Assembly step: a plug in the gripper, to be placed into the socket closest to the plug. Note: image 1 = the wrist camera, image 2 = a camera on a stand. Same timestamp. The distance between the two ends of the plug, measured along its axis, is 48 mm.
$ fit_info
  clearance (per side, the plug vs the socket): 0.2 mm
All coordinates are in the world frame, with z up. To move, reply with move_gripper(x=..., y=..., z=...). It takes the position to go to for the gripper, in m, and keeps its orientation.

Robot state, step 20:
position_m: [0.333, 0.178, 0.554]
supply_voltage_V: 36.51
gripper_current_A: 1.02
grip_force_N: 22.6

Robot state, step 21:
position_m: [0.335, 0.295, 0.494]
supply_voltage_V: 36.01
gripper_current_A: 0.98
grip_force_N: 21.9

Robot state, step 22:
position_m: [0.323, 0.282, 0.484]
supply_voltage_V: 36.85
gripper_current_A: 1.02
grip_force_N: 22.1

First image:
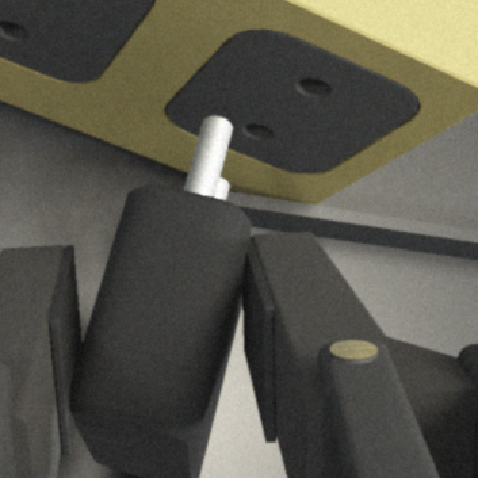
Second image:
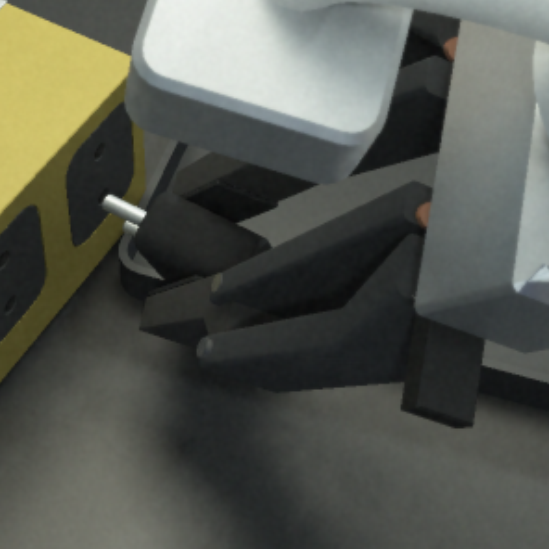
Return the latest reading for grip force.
22.1 N
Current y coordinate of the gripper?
0.282
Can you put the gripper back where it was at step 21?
move_gripper(x=0.335, y=0.295, z=0.494)
